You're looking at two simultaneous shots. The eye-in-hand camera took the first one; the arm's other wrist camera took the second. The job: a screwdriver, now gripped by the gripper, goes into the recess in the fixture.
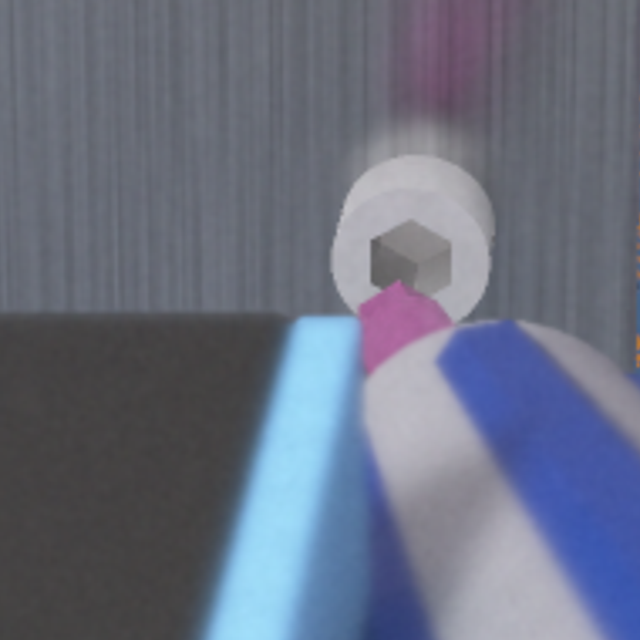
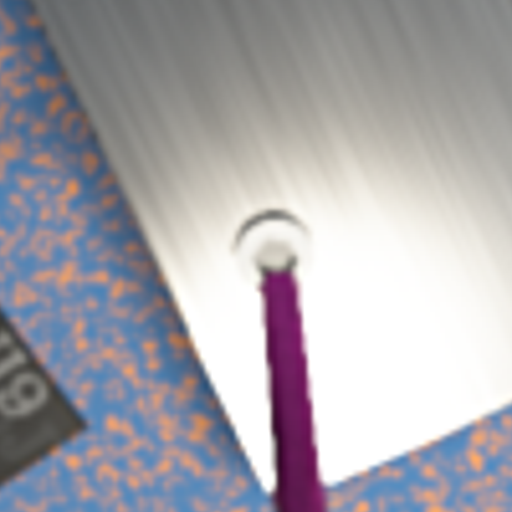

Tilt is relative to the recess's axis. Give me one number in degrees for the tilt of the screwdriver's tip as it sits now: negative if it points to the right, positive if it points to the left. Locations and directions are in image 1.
+4°
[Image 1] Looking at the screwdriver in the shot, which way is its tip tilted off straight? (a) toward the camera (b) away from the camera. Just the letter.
b
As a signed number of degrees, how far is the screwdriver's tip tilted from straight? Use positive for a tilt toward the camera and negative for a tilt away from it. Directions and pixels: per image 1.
-20°
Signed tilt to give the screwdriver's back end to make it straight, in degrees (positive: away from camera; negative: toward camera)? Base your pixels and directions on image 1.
+20°
